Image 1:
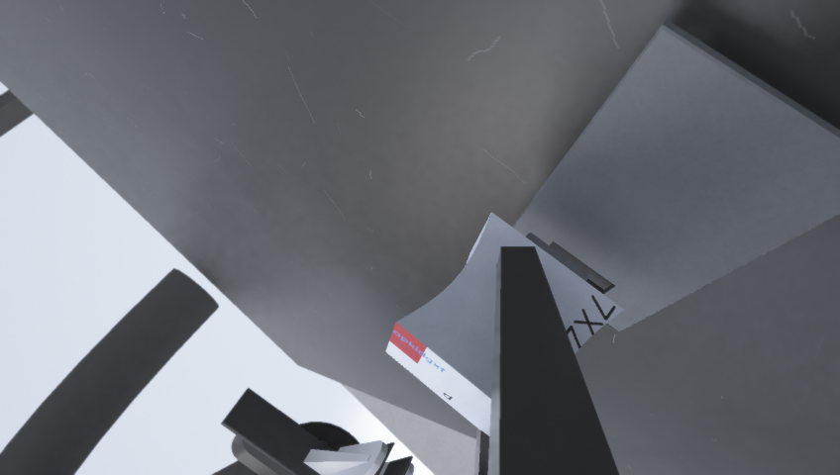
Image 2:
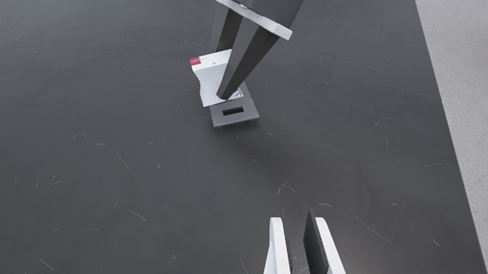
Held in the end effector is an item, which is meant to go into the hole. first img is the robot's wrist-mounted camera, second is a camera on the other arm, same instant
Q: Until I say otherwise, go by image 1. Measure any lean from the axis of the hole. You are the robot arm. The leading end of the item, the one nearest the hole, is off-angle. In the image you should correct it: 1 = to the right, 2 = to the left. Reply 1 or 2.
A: 2
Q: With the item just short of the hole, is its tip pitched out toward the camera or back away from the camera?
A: Back away from the camera
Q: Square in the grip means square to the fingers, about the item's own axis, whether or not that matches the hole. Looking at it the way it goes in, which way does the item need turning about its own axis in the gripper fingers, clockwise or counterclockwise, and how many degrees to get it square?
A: 11° counterclockwise
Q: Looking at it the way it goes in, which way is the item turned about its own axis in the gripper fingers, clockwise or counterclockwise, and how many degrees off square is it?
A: 11° clockwise
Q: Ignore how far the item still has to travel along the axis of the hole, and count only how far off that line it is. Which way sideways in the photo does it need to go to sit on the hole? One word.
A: right
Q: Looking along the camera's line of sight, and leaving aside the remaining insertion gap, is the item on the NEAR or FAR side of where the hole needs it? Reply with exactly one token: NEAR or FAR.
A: NEAR
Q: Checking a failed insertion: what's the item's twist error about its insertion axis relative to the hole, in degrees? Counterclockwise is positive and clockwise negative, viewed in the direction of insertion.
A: 3°
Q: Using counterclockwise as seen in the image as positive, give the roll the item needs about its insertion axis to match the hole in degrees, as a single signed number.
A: -3
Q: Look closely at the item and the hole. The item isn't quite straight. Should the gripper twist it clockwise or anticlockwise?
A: clockwise
